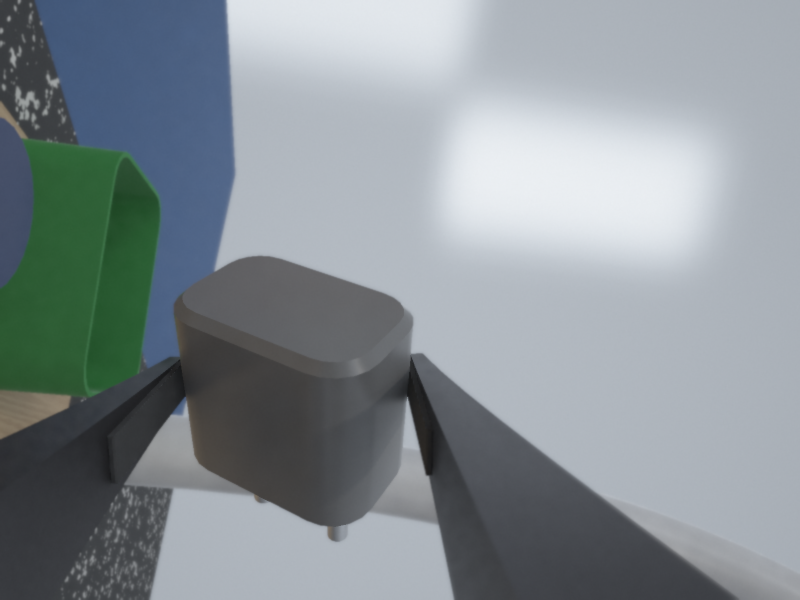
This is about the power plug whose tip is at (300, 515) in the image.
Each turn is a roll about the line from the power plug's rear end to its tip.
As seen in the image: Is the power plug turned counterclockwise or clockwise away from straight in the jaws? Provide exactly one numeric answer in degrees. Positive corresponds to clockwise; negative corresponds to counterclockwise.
31.8
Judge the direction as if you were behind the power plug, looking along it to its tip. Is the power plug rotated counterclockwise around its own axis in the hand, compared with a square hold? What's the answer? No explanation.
no
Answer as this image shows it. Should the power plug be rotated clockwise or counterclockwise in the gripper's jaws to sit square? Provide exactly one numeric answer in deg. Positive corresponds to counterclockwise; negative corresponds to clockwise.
31.8
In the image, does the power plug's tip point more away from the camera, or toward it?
away
